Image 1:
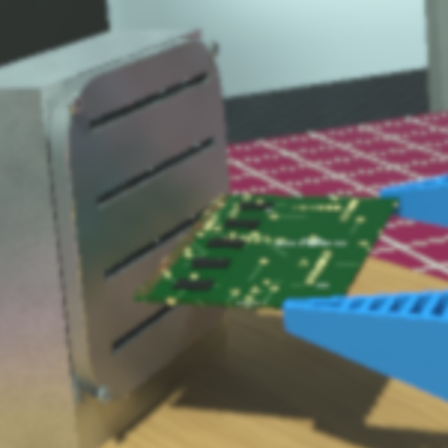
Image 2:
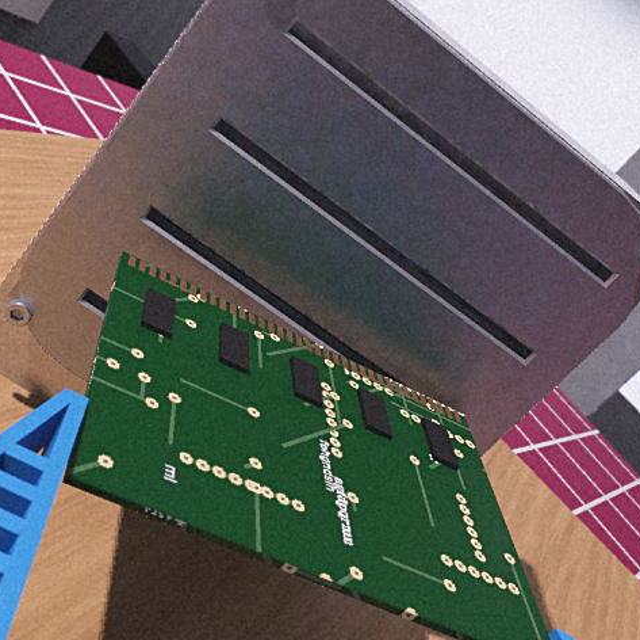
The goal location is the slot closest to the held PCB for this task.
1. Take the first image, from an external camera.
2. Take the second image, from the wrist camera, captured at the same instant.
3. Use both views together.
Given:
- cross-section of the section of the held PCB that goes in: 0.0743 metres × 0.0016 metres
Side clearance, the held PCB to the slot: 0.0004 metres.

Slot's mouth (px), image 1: (167, 238)
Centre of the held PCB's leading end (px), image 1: (179, 243)
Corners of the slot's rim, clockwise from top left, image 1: (106, 271), (218, 202), (219, 209), (107, 279)
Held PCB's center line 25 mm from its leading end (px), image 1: (259, 246)
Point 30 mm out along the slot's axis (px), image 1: (259, 244)
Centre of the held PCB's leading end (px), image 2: (301, 340)
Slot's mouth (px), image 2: (309, 326)
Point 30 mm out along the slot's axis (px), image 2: (311, 418)
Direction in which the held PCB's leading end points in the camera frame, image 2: [-0.05, -0.43, 0.90]
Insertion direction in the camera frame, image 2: [0.02, -0.39, 0.92]
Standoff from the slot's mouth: 4.6 mm
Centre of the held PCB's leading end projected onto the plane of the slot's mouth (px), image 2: (301, 328)
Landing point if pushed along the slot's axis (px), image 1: (166, 242)
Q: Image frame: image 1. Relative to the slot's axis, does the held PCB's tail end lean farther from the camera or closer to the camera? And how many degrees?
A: 5 degrees farther
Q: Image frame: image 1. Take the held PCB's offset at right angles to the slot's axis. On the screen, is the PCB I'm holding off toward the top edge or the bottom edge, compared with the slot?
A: bottom
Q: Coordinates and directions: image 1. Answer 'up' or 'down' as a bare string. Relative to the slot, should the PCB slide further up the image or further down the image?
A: up
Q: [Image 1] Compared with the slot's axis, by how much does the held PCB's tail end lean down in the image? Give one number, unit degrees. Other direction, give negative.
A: -2
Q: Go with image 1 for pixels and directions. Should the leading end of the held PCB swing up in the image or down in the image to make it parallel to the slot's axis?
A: Up
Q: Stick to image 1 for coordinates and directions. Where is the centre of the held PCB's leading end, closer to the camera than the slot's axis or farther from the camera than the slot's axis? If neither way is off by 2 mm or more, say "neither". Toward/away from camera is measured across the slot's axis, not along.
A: neither
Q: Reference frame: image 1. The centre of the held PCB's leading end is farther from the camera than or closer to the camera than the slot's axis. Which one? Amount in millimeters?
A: 0.6 mm closer
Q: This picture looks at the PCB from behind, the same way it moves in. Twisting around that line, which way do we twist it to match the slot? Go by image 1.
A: Clockwise.
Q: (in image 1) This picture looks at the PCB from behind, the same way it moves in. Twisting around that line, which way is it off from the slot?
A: Counterclockwise.
